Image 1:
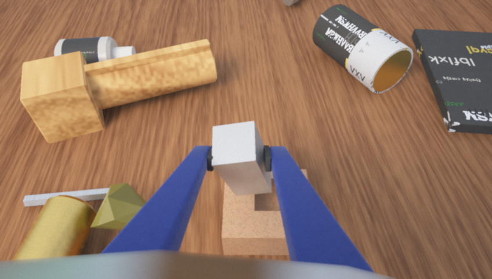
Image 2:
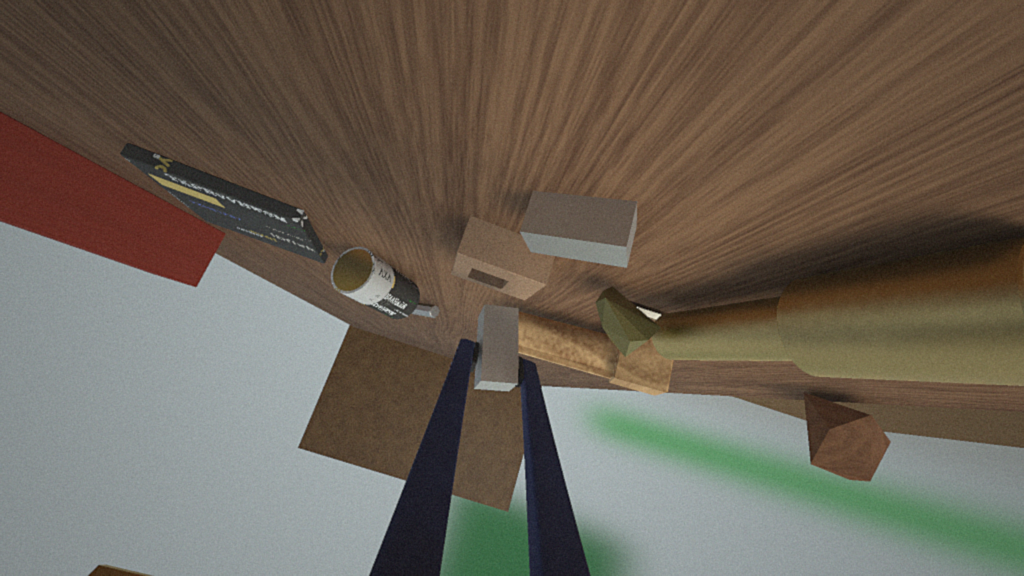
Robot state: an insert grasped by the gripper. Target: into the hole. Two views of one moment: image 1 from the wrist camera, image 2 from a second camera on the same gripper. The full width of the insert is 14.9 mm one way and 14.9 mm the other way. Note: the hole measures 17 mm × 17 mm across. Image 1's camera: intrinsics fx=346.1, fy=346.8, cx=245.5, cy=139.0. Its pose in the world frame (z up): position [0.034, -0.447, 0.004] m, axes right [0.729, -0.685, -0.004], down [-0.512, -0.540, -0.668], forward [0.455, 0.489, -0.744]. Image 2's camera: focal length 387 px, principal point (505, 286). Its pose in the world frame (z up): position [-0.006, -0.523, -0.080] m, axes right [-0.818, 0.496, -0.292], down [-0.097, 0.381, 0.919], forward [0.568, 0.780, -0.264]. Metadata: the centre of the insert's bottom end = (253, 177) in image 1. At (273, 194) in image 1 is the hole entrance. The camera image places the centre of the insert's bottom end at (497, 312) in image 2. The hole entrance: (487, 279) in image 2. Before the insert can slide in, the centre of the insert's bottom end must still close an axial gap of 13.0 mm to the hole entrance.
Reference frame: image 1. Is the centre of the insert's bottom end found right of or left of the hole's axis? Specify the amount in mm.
Left, 9.1 mm
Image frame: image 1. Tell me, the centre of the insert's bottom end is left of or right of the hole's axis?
Left
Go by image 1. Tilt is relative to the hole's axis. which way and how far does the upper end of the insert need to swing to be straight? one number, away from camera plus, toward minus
+15°
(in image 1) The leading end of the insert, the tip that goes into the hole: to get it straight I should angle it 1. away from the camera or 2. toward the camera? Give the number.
2
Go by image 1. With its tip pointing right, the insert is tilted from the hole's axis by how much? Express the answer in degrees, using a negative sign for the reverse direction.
12
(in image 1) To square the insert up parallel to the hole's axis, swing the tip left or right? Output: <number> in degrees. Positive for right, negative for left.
-12
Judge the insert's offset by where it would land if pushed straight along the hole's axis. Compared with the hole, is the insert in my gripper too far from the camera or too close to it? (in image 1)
It's too close to the camera.
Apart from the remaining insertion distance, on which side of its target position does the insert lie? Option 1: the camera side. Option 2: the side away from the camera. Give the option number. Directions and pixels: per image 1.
1
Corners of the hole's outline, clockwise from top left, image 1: (254, 178), (290, 178), (293, 211), (254, 210)
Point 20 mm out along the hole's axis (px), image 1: (276, 166)
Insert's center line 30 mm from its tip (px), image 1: (235, 145)
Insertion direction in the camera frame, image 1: [0.00, 0.67, 0.74]
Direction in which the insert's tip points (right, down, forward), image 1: [0.23, 0.45, 0.86]
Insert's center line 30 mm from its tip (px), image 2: (495, 380)
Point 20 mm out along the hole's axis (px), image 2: (473, 321)
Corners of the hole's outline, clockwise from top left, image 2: (471, 267), (509, 281), (501, 289), (467, 277)
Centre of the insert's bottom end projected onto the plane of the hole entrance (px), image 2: (506, 285)
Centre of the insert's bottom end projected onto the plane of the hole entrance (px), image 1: (252, 194)
